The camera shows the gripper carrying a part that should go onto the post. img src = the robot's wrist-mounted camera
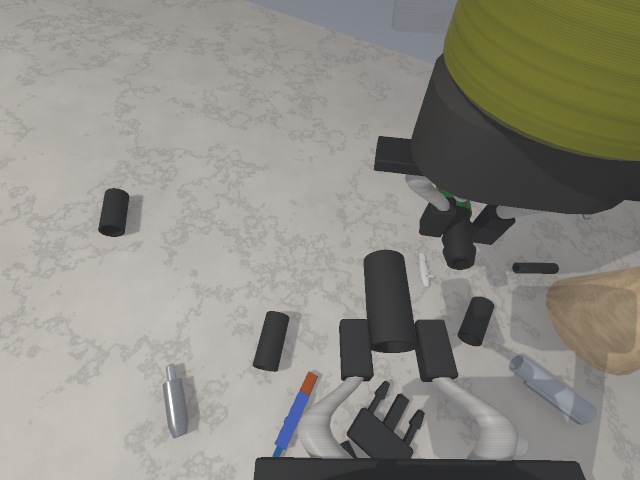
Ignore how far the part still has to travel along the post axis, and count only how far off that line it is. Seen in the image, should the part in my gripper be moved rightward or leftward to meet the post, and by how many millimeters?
Rightward, 33.4 mm
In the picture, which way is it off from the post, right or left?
left
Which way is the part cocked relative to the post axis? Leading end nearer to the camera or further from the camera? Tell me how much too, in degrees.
nearer, 4 deg
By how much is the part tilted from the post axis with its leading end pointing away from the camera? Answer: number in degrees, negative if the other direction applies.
-4
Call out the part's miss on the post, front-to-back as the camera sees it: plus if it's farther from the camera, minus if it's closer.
-13.7 mm
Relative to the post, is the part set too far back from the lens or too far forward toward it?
Too far forward toward the lens, 13.7 mm.
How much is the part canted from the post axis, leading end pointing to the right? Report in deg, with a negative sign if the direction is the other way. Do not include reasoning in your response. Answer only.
-8
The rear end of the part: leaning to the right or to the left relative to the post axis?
right
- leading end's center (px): [383, 260]
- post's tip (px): [460, 263]
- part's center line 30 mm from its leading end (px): [390, 324]
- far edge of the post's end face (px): [459, 269]
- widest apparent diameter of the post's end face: 27 px
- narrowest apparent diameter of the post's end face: 13 px
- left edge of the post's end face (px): [447, 263]
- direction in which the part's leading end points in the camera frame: [0.04, -0.83, 0.55]
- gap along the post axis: 7.1 mm
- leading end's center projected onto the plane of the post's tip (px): [384, 247]
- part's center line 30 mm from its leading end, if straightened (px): [379, 322]
